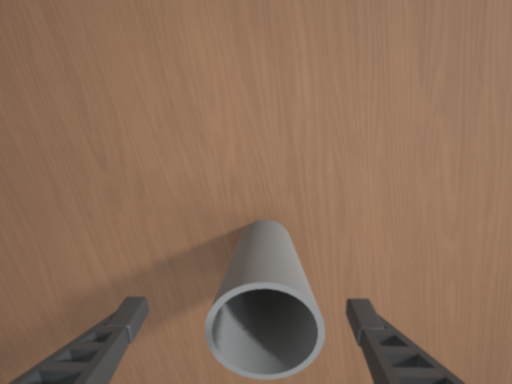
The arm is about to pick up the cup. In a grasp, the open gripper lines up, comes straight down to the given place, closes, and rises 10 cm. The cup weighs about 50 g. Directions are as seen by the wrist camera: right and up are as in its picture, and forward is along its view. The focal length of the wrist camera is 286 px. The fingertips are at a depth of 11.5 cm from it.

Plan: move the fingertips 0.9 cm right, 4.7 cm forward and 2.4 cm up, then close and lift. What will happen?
The fingers miss it, and close on air.

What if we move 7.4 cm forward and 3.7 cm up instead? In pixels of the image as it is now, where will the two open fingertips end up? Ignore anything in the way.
[190, 204] and [310, 204]

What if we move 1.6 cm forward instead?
[162, 290] and [334, 291]

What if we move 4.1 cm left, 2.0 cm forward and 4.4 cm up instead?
[79, 196] and [244, 195]

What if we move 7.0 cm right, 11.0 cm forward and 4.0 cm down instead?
[289, 300] and [391, 301]
